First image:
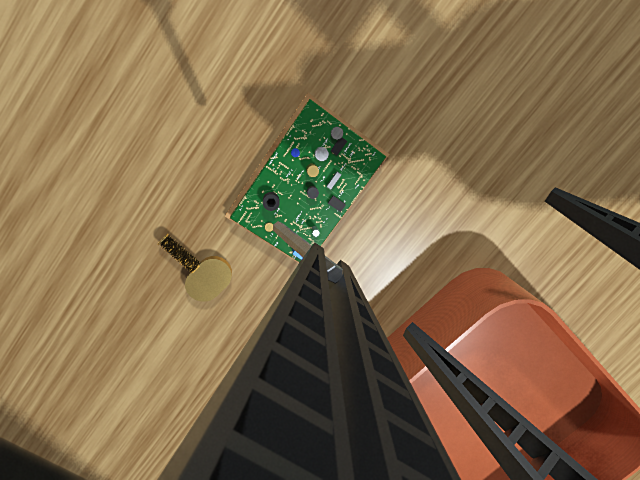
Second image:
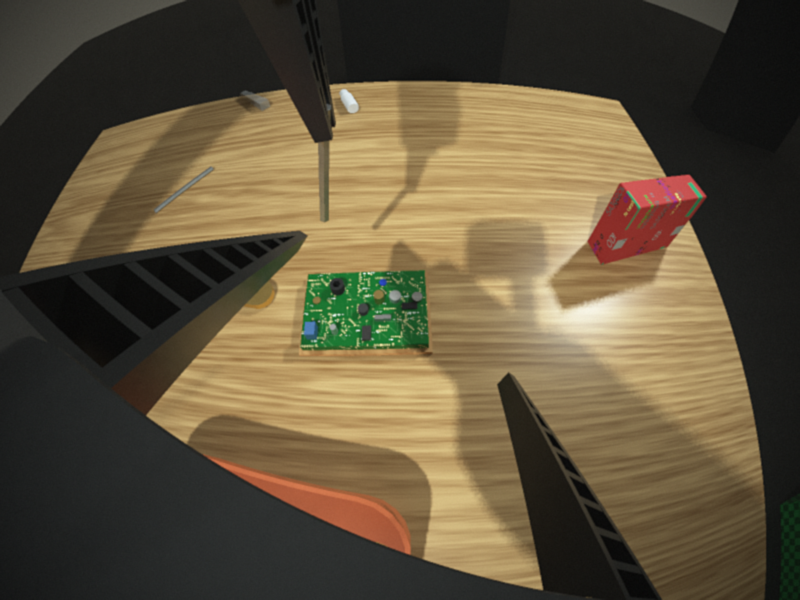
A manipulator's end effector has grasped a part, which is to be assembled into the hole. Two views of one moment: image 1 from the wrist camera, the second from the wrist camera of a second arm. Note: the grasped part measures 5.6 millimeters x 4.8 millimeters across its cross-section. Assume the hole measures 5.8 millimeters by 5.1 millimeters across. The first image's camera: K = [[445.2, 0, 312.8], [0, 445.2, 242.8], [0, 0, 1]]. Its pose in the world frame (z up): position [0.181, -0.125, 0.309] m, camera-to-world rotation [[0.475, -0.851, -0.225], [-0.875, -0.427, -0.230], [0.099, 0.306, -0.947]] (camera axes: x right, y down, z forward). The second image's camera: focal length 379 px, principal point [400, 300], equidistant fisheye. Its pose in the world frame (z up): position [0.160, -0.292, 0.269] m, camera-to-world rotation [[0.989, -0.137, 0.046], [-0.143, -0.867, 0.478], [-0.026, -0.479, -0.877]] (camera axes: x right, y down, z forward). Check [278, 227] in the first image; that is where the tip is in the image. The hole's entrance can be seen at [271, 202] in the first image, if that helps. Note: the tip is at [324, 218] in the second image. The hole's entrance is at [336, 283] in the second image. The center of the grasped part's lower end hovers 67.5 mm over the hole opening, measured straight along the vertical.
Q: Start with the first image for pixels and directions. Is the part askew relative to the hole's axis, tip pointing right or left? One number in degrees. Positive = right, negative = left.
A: -11

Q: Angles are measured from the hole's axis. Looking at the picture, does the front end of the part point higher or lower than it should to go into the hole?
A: lower

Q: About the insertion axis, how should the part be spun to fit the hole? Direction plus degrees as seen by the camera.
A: CCW 24°

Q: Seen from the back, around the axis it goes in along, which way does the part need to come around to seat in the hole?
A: Counterclockwise

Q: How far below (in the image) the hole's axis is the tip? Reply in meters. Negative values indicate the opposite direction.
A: -0.0040

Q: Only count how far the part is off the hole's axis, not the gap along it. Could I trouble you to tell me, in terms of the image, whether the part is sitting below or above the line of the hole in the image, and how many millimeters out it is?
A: Above, 4.0 mm

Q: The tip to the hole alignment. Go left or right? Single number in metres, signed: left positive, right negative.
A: +0.0026
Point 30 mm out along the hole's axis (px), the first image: [271, 215]
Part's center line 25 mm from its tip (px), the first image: [291, 238]
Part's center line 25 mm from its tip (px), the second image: [324, 189]
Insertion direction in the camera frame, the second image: [0.03, 0.48, 0.88]
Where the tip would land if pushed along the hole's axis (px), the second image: [343, 283]
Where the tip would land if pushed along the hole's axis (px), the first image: [275, 196]
